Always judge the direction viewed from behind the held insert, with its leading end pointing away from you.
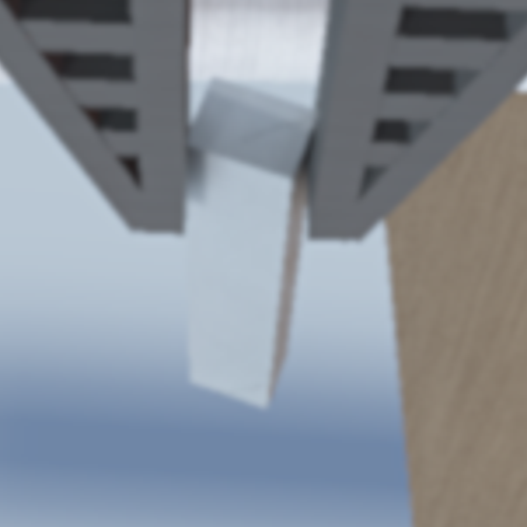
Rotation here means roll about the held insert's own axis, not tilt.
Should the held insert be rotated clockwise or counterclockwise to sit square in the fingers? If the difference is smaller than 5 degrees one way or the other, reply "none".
Counterclockwise
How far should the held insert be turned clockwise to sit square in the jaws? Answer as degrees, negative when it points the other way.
-18
